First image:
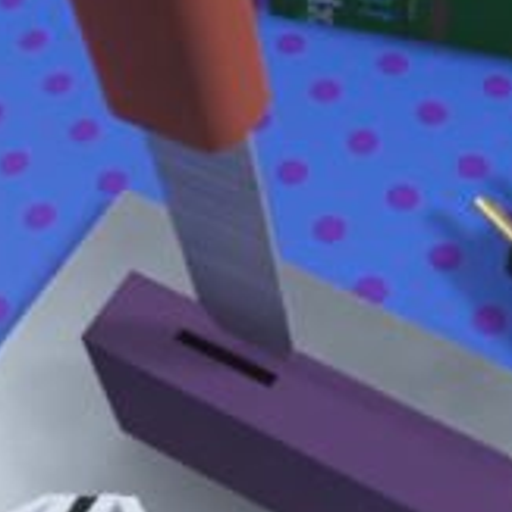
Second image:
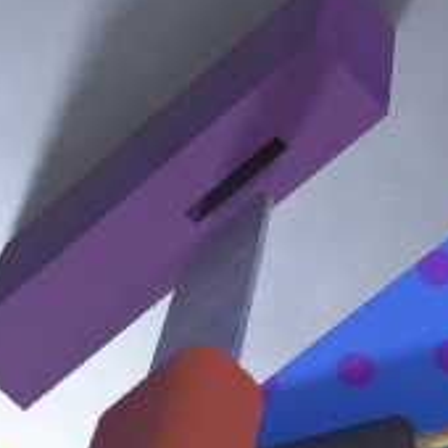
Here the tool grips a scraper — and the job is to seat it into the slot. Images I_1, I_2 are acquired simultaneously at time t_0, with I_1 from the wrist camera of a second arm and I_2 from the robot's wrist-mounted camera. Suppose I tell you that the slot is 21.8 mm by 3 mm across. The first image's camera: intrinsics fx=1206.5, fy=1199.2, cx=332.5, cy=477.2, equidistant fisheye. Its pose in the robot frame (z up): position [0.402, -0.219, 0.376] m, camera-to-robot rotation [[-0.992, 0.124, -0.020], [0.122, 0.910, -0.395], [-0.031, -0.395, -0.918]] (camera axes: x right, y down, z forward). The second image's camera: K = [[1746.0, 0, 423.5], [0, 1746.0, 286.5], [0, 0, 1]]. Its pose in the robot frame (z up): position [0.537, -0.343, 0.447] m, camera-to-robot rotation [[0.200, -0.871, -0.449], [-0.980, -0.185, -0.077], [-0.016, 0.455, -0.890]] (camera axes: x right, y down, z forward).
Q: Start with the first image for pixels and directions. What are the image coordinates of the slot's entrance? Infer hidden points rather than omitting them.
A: (225, 357)
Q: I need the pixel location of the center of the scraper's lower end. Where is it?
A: (253, 344)
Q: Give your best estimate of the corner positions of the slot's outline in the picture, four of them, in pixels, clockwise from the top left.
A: (182, 327), (278, 375), (270, 388), (173, 339)
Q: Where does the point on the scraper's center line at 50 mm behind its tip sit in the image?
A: (208, 182)
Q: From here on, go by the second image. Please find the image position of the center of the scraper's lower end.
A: (231, 217)
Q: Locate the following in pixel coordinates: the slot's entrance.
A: (235, 180)
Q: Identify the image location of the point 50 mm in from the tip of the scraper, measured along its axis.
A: (196, 350)
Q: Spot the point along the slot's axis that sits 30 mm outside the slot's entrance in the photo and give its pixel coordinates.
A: (213, 259)
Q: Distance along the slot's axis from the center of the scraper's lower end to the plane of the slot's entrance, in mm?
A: 3 mm
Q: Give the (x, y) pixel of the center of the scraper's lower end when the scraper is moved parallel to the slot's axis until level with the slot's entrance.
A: (233, 210)
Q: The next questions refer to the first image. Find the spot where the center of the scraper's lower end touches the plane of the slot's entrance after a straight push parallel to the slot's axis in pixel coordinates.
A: (254, 351)
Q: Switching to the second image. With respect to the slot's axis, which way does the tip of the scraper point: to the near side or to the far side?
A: far side
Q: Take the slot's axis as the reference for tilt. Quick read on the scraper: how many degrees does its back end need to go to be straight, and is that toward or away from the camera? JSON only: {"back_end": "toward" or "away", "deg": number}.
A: {"back_end": "away", "deg": 3}
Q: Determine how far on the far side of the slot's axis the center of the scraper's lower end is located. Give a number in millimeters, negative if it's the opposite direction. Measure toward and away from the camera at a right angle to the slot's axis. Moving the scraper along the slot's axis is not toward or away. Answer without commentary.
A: 5
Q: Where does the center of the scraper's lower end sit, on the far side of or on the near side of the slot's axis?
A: far side
